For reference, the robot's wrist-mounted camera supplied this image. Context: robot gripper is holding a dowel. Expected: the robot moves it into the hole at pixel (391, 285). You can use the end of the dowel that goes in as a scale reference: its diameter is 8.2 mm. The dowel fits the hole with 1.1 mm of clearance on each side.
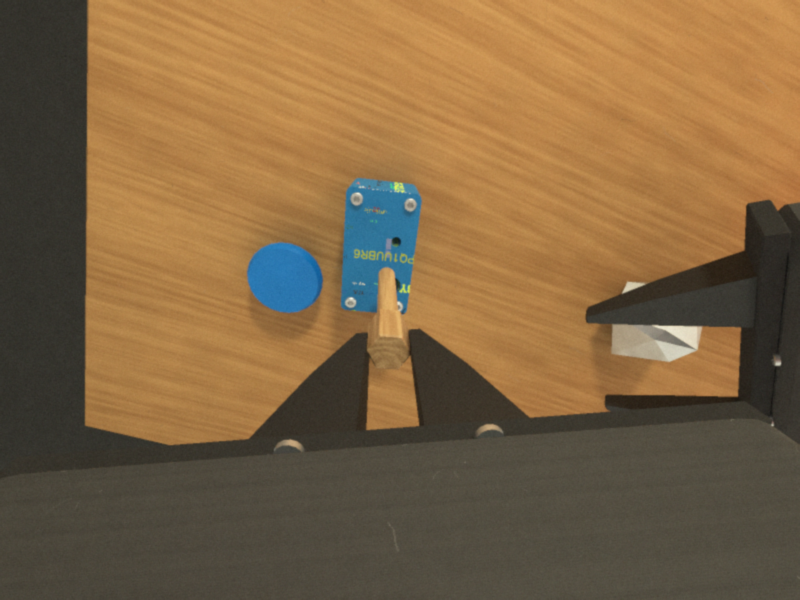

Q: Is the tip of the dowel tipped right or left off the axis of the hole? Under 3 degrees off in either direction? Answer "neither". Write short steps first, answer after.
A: Tip at (386, 274)
50 mm back along its center line: (387, 318)
If it were straight, that would be at (385, 323)
The difference has a component of 2.6 px right
At about 2.7 px/mm, that's 2.6 / 2.7 = 1.0 mm
Its rear end leans asin(1.0 / 50) = 1° that way, so its tip points left
Answer: neither
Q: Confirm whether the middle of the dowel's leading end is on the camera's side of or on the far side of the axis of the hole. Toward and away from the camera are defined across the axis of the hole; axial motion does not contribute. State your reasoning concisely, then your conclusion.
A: Tip at (386, 274), hole at (391, 285)
Gap along the axis ≈ 13.6 mm
Pushed straight in, it lands at (386, 265)
Its miss has a component of 19.9 px towards the camera
Scale that way ≈ 1.71 px/mm
Offset = 19.9 / 1.71 = 11.6 mm
Answer: camera's side
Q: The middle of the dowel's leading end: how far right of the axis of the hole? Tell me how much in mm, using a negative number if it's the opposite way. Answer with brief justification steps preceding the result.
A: Tip at (386, 274), hole at (391, 285)
Gap along the axis ≈ 13.6 mm
Pushed straight in, it lands at (386, 265)
Its miss has a component of 4.7 px left
Scale that way ≈ 1.84 px/mm
Offset = 4.7 / 1.84 = 2.6 mm
Answer: -2.6
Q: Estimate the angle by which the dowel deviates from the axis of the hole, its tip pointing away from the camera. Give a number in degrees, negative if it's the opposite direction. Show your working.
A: If it were straight, the dowel would be seen about 21° from end-on
It's seen about 19° from end-on
Its rear end leans 21 - 19 = 2° towards the camera, so its tip points away from the camera
Answer: 2
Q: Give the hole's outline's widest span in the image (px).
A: 19 px
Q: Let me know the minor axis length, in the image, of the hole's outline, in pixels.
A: 17 px
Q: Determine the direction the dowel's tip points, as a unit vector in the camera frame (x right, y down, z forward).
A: [-0.05, -0.39, 0.92]
